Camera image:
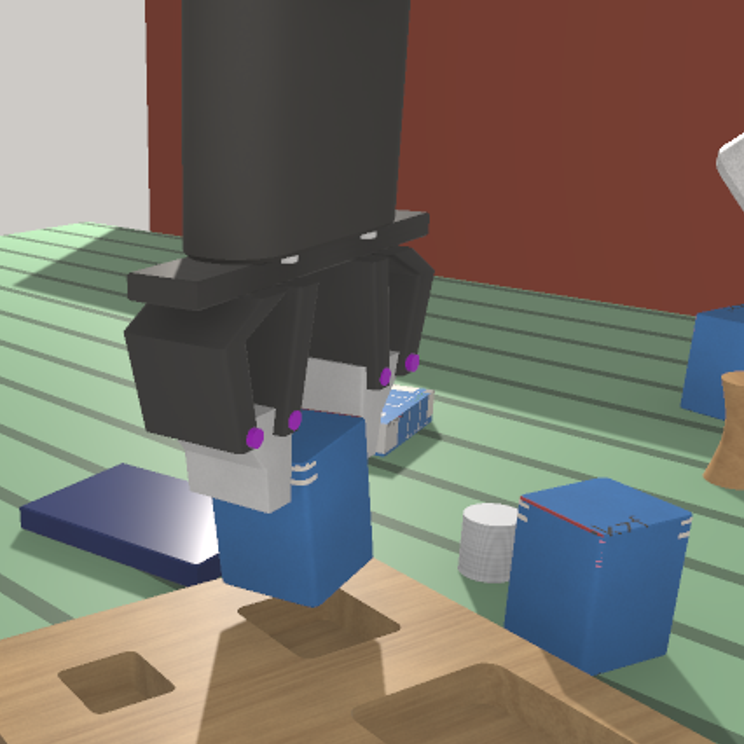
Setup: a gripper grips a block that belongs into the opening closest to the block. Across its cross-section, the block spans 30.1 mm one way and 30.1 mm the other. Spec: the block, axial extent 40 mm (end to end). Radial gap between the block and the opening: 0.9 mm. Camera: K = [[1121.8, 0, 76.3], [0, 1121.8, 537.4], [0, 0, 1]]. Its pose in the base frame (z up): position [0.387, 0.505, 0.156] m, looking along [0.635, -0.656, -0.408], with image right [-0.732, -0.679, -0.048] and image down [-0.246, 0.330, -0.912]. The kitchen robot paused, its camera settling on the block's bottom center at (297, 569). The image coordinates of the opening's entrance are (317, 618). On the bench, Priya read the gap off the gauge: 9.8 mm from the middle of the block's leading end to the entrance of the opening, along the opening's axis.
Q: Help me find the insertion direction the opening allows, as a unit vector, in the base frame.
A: [0.00, 0.00, -1.00]

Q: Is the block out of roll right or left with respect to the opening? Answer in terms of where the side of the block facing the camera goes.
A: Right

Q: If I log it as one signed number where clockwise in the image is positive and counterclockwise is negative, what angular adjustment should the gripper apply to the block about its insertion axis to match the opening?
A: 20.7°

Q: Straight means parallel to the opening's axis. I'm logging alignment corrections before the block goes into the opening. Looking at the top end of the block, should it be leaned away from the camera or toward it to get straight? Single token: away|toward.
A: away

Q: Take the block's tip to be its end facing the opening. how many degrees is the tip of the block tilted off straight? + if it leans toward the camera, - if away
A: -4.5°

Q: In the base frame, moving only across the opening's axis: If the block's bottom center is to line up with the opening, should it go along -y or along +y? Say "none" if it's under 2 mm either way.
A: +y

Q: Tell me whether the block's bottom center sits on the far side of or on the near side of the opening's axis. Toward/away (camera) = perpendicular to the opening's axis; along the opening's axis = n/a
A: Far side

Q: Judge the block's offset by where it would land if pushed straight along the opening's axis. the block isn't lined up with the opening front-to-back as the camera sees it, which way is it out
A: back, away from the camera

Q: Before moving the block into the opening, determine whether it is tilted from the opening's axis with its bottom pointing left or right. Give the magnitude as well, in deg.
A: 6.3 deg right

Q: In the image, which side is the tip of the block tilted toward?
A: Right

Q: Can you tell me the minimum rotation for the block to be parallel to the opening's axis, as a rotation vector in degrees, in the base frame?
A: [7, -3, 0]

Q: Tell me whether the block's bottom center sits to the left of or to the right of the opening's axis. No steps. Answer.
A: Left

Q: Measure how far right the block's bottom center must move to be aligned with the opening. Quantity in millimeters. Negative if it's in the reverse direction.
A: 6

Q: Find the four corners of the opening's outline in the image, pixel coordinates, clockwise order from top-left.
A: (232, 609), (328, 581), (406, 628), (305, 661)

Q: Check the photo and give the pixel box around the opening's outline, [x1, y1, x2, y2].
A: [232, 581, 406, 661]

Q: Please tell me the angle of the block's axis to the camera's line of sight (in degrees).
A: 60.0

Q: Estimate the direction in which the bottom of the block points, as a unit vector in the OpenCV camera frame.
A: [0.17, 0.88, 0.45]

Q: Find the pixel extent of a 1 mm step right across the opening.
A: 3.9

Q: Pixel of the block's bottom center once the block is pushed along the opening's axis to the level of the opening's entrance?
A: (296, 602)

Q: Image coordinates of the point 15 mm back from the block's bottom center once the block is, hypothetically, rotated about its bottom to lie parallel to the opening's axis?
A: (299, 518)
